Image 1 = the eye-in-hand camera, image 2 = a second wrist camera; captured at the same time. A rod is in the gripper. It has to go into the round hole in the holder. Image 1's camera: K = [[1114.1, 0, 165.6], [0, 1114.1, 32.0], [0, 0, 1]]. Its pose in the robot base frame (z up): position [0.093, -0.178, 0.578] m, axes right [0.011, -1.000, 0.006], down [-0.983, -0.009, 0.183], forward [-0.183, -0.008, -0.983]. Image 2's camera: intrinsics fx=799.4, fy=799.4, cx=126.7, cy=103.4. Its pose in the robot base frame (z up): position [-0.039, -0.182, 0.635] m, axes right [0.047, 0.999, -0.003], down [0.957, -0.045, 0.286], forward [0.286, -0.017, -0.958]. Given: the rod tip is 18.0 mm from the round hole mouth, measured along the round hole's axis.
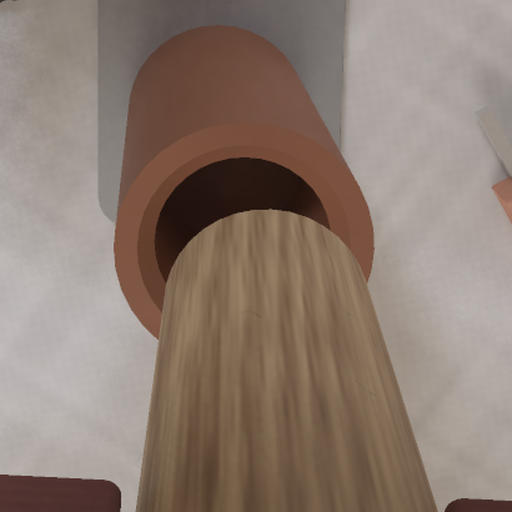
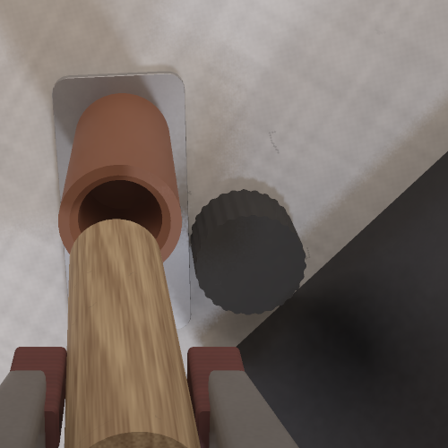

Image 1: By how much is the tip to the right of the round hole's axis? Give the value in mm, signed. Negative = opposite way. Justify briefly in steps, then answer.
Tip at (266, 307), round hole at (244, 248)
Gap along the axis ≈ 18.0 mm
Pushed straight in, it lands at (251, 241)
Its miss has a component of 8.9 px right
Scale that way ≈ 8.62 px/mm
Offset = 8.9 / 8.62 = 1.0 mm
Answer: +1.0
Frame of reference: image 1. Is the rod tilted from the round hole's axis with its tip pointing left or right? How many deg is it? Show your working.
Tip at (266, 307)
30 mm back along its center line: (280, 477)
If it were straight, that would be at (304, 480)
The difference has a component of 22.8 px left
At about 13.57 px/mm, that's 22.8 / 13.57 = 1.7 mm
Its rear end leans asin(1.7 / 30) = 3° that way, so its tip points right
Answer: 3° right
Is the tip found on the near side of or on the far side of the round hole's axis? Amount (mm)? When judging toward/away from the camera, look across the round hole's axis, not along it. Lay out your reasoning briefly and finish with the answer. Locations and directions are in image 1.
Image 1: tip at (266, 307), round hole at (244, 248)
Image 2: tip at (115, 261), round hole at (120, 222)
Let g be the gap along the axis, d the offset away from image 1's camera, and s the offset to the right in image 1
s ≈ 1.0 mm
In image 1 it looks 6.1 mm out along the axis: 0.37 g + 0.93 d - 0.01 s = 6.1
In image 2 it looks 8.5 mm out along the axis: 0.42 g - 0.87 d + 0.26 s = 8.5
Solving: g = 18.2 mm, d = -0.7 mm
Answer: 0.7 mm to the near side
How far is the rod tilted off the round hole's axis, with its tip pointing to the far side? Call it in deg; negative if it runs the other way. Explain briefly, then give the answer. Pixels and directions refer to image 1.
If it were straight, the rod would be seen about 25° from end-on
It's seen about 24° from end-on
Its rear end leans 25 - 24 = 1° to the near side, so its tip points to the far side
Answer: +1
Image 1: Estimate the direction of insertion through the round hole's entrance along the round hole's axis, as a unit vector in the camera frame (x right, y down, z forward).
[-0.01, -0.18, 0.98]
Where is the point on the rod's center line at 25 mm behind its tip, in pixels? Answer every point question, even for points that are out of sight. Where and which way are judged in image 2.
(120, 323)
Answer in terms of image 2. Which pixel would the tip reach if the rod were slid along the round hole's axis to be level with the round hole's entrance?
(116, 226)
